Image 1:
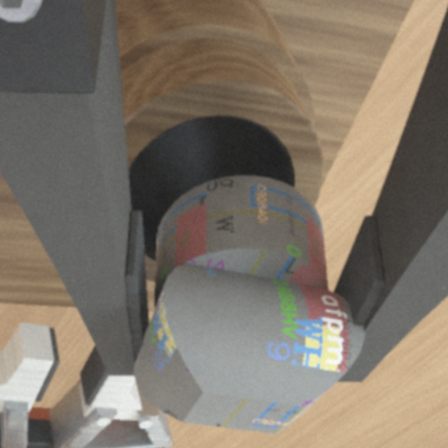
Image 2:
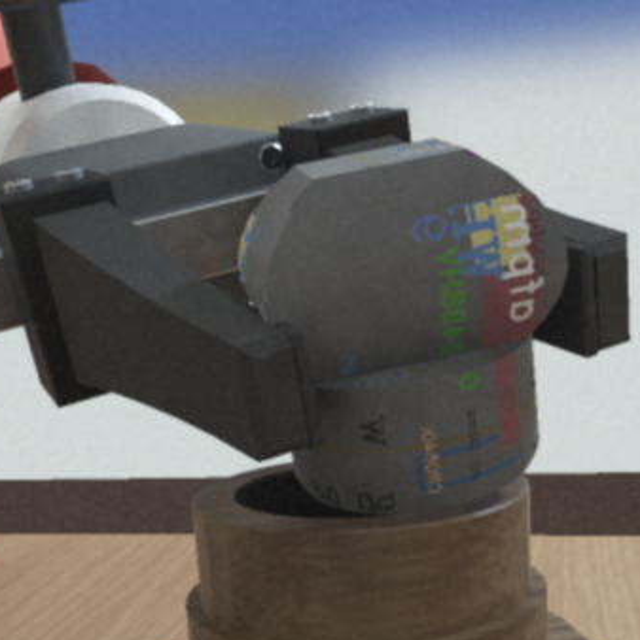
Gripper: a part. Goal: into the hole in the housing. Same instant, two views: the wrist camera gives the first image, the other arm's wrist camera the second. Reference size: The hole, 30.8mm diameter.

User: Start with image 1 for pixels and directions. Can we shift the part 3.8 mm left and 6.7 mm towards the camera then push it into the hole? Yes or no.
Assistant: No. Swing the part's back end 12.3° right and 6.2° towards the camera, pivoting on its leading end. Then make that move, and guide it straight in.
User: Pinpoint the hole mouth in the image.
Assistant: (207, 201)
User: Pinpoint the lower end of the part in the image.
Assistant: (238, 235)
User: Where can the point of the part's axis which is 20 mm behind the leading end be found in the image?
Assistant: (240, 327)
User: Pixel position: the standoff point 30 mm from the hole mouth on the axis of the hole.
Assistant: (241, 325)
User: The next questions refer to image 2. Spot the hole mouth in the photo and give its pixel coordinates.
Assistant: (358, 486)
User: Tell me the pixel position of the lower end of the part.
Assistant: (415, 459)
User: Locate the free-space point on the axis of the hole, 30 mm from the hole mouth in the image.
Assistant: (345, 245)
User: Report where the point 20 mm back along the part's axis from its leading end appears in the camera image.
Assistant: (395, 304)
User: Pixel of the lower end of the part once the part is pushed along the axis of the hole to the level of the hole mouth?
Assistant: (416, 487)
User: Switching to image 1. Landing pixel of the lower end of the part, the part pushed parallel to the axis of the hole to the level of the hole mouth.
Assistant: (234, 222)
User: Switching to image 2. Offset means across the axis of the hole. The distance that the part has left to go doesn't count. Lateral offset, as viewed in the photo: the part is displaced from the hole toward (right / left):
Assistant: Right
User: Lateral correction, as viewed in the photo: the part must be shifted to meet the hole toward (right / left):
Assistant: Left
